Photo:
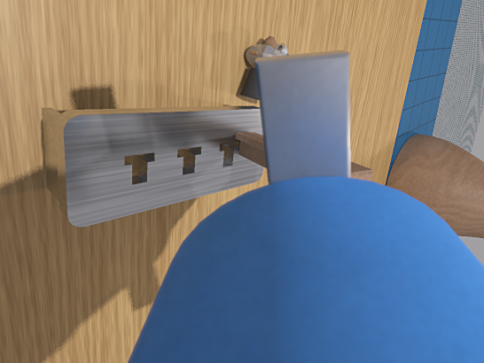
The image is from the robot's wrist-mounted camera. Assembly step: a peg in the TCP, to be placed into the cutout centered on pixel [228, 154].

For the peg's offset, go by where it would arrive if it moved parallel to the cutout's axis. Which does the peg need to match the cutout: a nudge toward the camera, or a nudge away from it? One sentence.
It needs a nudge toward the camera.

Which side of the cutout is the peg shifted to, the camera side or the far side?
The far side, 5.5 mm.

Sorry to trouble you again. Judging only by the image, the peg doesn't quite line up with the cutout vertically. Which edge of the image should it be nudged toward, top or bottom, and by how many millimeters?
Bottom, 7.4 mm

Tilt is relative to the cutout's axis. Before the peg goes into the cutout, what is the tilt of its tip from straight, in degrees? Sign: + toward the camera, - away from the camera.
-8°
